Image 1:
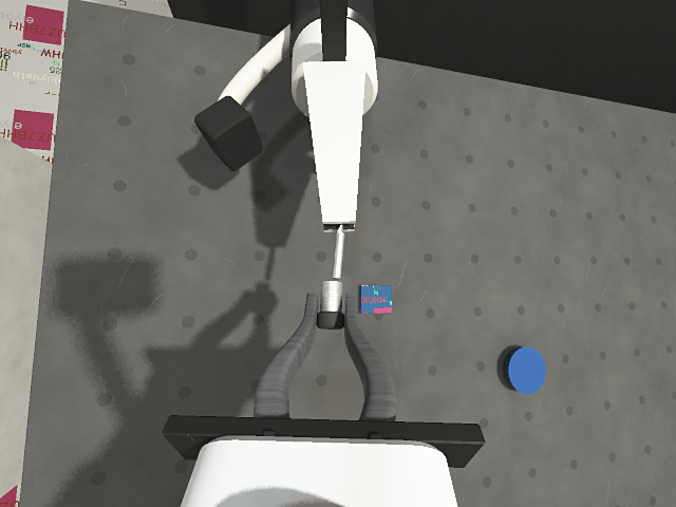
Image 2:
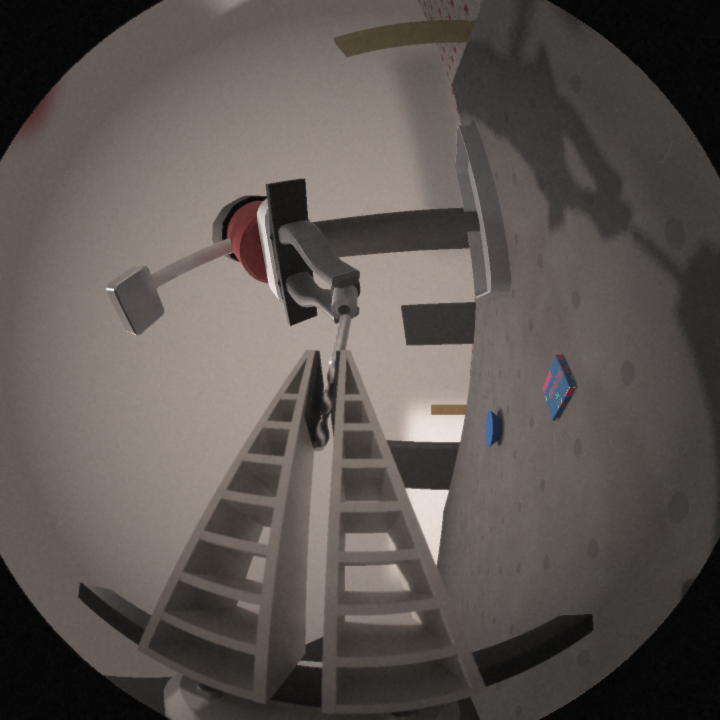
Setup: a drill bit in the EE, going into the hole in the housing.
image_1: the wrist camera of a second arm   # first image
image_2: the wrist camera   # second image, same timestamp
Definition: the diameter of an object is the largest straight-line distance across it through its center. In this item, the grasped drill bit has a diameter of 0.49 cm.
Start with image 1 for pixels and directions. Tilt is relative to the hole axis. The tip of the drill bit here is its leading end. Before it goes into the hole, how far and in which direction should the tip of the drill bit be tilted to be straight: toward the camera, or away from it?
7° toward the camera

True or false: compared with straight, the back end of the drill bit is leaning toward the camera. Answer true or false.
true

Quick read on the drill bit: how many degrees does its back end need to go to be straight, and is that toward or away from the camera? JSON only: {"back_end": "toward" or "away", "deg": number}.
{"back_end": "away", "deg": 7}

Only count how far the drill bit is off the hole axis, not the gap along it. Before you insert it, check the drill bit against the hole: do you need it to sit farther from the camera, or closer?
Closer

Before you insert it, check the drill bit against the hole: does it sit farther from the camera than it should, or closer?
Farther

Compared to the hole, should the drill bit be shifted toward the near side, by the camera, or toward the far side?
Toward the near side, 1 mm.

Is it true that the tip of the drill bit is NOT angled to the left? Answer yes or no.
no

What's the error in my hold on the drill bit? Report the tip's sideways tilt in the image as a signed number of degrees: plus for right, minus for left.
-4°

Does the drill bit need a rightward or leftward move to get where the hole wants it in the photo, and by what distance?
Leftward, 2 mm

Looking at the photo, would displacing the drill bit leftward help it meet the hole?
Yes

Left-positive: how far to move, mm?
2 mm
